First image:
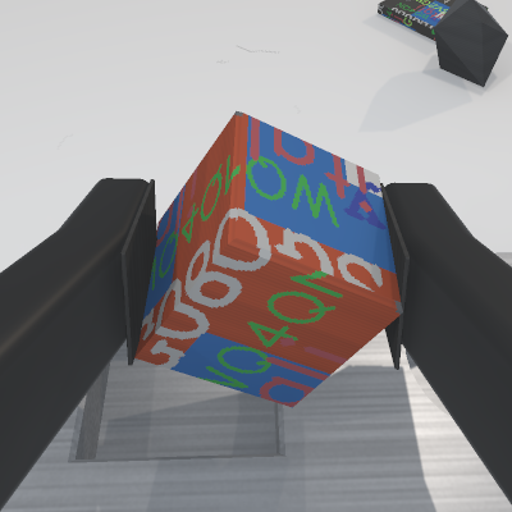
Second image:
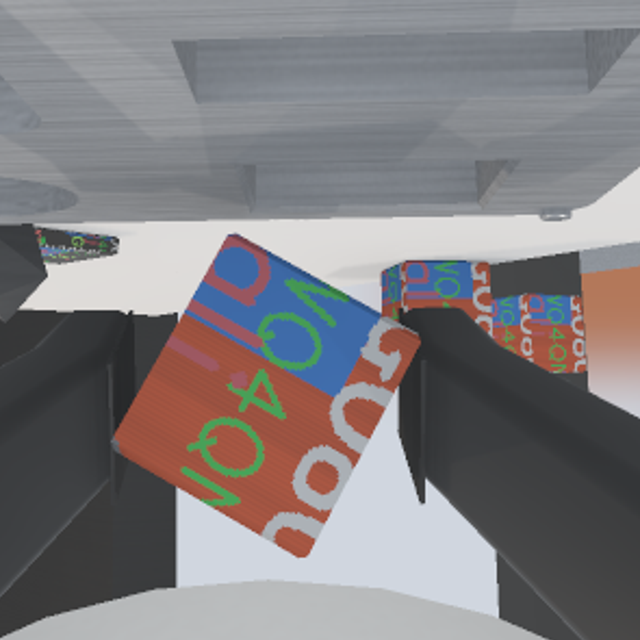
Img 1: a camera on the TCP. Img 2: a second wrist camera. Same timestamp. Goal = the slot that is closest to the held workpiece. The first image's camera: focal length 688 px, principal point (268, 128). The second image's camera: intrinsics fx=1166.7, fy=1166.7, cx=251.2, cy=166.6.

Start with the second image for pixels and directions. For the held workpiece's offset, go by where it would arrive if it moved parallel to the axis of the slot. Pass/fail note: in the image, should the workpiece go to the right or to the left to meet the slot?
To the right
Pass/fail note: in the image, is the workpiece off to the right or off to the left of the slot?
Off to the left
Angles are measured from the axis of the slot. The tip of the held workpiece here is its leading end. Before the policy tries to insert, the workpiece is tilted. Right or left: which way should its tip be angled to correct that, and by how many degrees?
Left, 30 degrees
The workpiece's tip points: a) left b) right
b
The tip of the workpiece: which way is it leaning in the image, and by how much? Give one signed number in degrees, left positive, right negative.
-30°
